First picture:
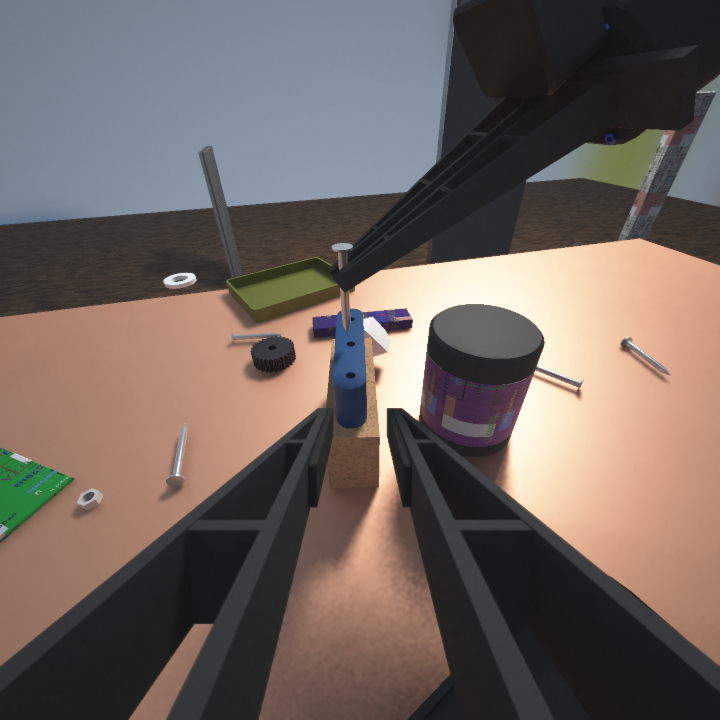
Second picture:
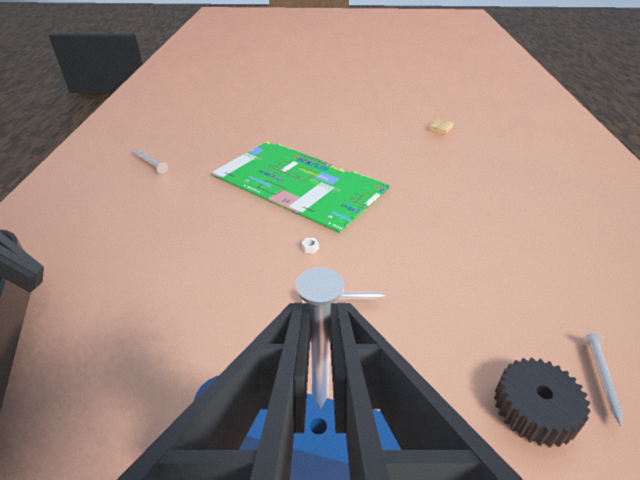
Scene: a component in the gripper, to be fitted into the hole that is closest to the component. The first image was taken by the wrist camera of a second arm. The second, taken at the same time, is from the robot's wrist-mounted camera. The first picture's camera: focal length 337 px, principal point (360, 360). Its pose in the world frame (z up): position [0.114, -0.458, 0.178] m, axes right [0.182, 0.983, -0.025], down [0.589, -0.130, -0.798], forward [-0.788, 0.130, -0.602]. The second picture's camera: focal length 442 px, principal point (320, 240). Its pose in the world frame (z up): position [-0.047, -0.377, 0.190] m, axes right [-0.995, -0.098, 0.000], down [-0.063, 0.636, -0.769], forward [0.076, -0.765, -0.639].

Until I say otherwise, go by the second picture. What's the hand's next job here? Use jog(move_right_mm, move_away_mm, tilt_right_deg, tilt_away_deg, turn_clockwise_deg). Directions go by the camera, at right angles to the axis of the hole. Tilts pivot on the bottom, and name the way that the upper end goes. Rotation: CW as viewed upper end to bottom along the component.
jog(-0.4, -1.7, 0, 0, 0)
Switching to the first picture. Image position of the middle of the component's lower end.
(347, 333)
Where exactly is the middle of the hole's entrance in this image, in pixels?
(350, 344)
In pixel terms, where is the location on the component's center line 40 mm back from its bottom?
(343, 262)
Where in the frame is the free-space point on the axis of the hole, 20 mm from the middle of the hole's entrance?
(349, 312)
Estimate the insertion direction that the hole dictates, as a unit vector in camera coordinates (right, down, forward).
[0.03, 0.80, 0.60]
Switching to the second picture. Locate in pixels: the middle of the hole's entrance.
(318, 426)
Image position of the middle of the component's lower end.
(319, 407)
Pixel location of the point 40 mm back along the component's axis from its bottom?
(319, 308)
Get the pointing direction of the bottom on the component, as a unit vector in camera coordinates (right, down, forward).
[0.00, 0.77, 0.64]
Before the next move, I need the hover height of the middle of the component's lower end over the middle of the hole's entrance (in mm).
7 mm
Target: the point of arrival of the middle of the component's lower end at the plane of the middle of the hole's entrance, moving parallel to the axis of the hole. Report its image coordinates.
(319, 420)
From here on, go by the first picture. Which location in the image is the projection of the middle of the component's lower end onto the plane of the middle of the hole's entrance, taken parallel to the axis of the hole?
(347, 344)
